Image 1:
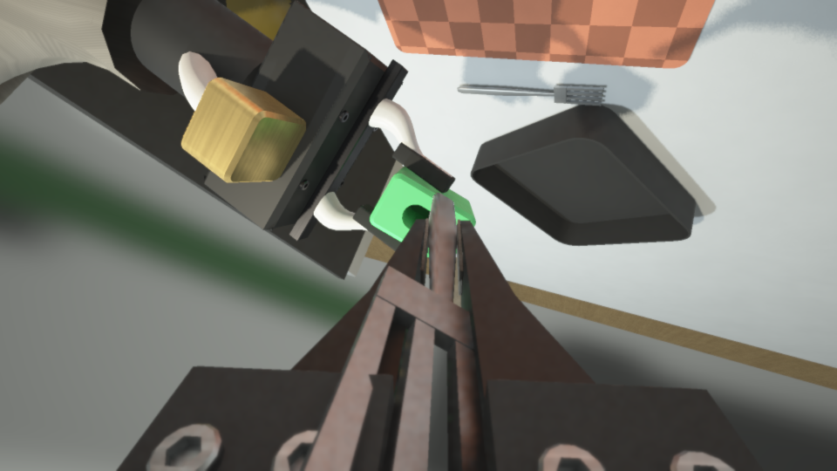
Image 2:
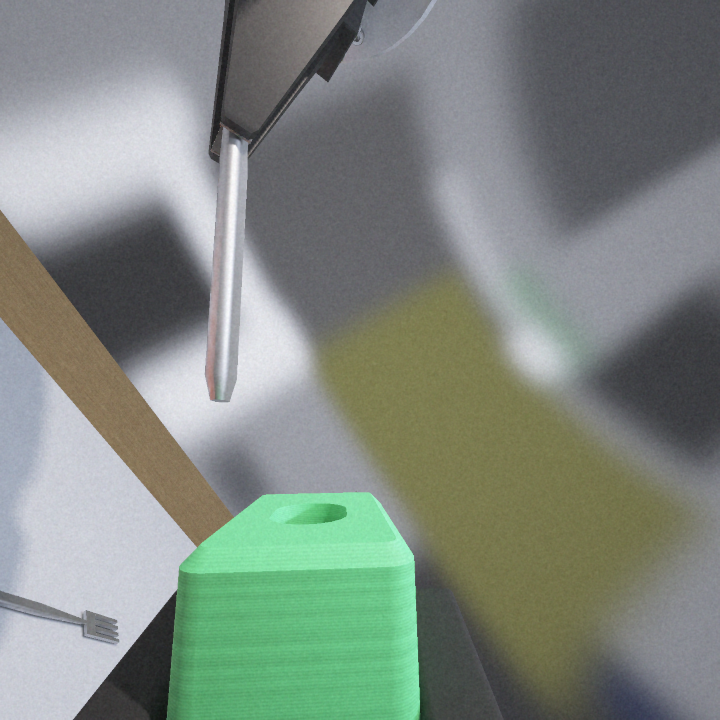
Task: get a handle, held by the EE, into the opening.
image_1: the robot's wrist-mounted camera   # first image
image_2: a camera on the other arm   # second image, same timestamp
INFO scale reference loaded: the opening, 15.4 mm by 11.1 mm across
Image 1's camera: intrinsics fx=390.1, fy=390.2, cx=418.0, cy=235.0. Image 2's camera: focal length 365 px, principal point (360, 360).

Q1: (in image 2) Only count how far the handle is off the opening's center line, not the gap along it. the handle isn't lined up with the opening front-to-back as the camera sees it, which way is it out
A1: back, away from the camera

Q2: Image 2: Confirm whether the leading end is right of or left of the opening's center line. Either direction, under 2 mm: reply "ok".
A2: left

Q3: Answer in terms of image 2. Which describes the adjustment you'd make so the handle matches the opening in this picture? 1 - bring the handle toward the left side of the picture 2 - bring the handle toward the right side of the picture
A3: 2

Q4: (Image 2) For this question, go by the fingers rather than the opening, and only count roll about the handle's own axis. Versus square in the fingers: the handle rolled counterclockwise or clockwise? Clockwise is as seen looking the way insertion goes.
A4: clockwise

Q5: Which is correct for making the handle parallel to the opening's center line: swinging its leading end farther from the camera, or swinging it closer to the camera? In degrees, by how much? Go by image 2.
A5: 0°

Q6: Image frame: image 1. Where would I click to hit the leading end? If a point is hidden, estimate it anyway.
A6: (443, 199)

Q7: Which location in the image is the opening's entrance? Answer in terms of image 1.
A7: (420, 220)

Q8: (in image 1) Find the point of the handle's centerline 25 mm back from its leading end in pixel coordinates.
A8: (443, 213)

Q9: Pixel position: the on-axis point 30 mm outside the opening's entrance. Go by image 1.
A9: (414, 240)

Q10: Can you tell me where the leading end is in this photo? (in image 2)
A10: (220, 401)

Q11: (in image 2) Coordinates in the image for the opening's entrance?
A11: (309, 512)

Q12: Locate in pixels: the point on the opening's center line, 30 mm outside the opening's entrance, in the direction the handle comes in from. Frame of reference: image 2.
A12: (312, 322)

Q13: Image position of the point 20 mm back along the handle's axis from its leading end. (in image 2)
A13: (226, 286)

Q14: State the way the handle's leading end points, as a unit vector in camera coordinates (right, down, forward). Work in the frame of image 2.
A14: [0.02, 0.98, -0.20]

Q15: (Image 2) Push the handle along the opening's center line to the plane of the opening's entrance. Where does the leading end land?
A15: (212, 512)

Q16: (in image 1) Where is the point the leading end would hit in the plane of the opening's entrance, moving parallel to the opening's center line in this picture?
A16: (443, 191)
